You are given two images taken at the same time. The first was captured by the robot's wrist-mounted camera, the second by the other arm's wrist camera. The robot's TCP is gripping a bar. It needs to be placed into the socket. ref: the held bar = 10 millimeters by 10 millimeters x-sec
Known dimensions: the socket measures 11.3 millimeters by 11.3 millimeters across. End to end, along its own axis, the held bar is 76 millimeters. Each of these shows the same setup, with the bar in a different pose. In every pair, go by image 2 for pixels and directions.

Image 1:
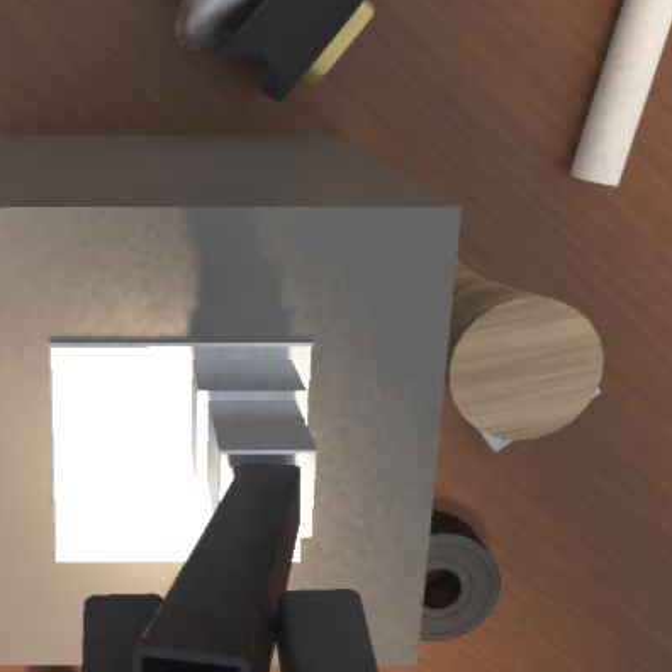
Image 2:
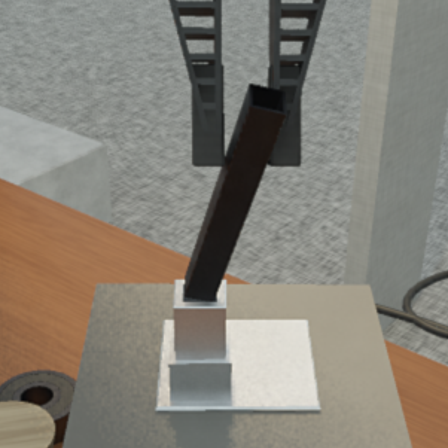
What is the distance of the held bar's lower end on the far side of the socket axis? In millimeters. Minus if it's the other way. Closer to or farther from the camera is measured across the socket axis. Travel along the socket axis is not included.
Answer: -2.2

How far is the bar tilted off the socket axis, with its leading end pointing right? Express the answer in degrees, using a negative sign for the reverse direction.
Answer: -14

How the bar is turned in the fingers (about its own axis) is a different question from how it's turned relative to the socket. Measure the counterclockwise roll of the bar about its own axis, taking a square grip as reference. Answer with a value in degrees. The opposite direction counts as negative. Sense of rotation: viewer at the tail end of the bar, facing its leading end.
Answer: -2

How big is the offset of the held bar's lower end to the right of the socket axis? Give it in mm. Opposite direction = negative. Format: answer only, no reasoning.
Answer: -0.1

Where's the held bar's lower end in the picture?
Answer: [199, 288]

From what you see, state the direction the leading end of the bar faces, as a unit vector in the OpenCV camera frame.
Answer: [-0.30, 0.61, 0.73]

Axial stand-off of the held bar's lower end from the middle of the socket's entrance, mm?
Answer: 3.2 mm

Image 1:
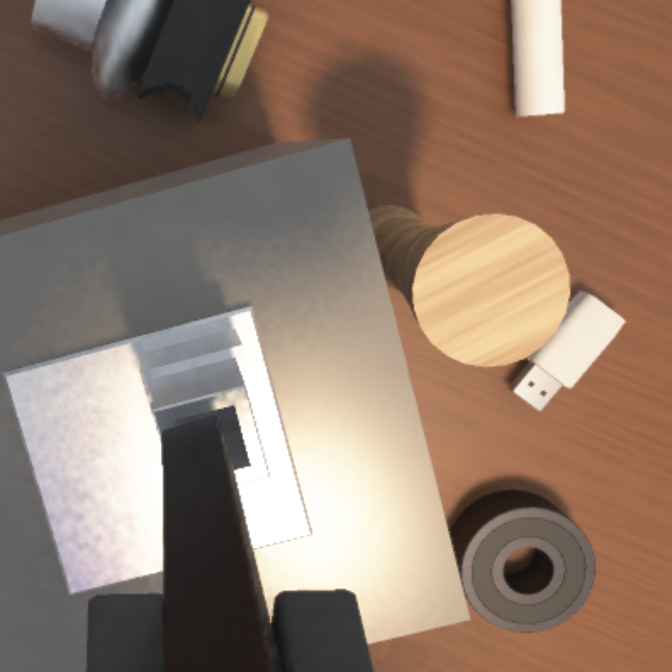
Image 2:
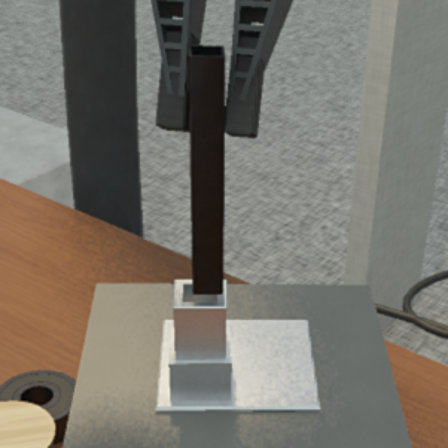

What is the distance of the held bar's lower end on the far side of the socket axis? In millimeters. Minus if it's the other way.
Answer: -0.6

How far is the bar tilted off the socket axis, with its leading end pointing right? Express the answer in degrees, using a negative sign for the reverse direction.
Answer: 0

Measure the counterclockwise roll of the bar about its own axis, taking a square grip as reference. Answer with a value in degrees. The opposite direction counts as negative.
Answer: 17

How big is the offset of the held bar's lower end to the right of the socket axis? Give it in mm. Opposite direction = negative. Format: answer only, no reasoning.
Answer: 2.4

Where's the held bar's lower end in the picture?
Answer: [207, 286]

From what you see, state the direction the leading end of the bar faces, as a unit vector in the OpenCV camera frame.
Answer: [-0.05, 0.82, 0.57]

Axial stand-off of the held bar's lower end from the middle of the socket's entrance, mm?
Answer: 2.9 mm

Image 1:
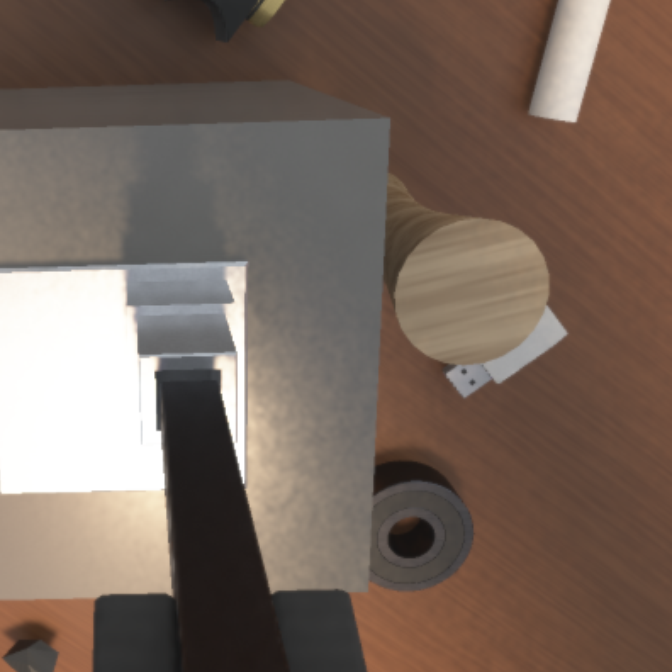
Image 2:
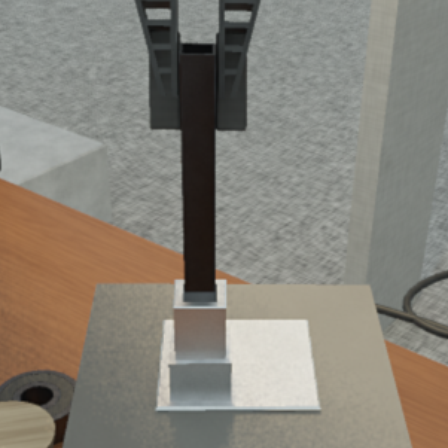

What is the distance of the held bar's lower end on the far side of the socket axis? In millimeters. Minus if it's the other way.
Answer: 0.0

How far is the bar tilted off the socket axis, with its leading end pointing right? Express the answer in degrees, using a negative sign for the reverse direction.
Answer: 0

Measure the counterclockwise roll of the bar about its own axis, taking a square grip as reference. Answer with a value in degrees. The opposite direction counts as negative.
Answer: 0

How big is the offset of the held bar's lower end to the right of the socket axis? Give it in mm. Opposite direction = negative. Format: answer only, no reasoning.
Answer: 0.0

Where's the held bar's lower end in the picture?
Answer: [200, 284]

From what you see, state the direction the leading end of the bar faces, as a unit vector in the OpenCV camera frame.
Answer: [-0.05, 0.82, 0.57]

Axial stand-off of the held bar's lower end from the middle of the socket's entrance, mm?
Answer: 3.3 mm
